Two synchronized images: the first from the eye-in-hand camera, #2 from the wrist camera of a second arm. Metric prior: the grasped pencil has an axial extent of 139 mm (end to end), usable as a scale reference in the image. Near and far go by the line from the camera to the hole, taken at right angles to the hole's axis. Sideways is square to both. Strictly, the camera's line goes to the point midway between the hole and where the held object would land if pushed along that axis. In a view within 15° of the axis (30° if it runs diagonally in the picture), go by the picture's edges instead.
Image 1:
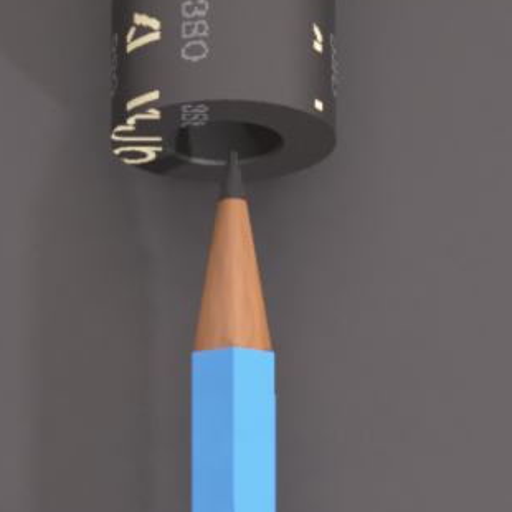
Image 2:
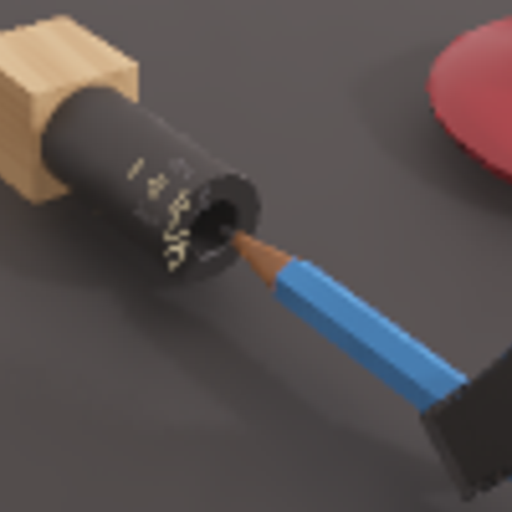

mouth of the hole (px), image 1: x=223, y=143
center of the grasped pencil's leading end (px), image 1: x=232, y=152
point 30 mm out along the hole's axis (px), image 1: x=224, y=420
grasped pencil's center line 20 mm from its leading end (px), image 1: x=232, y=336
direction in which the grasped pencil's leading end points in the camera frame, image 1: [0.00, -0.99, 0.11]
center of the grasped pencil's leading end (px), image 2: x=220, y=227
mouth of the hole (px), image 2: x=213, y=229
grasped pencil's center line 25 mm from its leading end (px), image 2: x=300, y=286
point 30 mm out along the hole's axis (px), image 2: x=309, y=300
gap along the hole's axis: 1.2 mm
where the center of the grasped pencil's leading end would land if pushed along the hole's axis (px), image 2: x=217, y=225
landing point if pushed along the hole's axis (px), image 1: x=232, y=141
